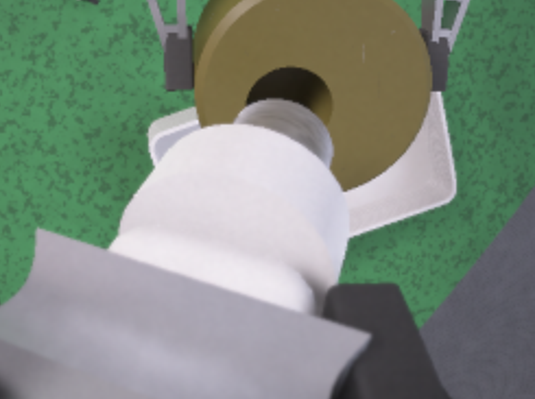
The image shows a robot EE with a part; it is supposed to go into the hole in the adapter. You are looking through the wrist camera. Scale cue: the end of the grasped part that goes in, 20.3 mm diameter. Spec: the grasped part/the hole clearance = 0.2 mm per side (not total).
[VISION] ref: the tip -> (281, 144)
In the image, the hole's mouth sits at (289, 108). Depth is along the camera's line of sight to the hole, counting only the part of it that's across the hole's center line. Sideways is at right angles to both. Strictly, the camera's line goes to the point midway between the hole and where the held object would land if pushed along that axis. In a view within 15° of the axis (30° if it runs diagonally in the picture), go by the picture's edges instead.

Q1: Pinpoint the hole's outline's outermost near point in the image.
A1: (276, 69)
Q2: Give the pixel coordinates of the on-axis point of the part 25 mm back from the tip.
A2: (246, 218)
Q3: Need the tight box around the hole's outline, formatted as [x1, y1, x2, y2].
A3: [245, 66, 332, 147]
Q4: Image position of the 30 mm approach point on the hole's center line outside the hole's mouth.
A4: (312, 171)
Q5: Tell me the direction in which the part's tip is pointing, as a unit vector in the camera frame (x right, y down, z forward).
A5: [0.36, -0.63, 0.69]
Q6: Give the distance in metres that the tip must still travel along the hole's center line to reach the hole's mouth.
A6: 0.025 m
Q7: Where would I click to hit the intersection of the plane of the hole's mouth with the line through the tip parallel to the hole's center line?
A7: (266, 94)
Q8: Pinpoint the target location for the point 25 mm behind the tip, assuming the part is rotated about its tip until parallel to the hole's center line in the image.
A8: (302, 215)
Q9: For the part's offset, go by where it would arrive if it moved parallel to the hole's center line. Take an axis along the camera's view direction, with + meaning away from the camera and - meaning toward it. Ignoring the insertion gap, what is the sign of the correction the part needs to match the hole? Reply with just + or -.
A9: +
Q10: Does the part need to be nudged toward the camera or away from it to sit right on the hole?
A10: Away from it
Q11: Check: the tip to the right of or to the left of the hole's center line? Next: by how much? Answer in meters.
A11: left, 0.004 m
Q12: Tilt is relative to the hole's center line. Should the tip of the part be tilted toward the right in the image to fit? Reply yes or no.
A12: no
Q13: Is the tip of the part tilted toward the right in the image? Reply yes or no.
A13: yes
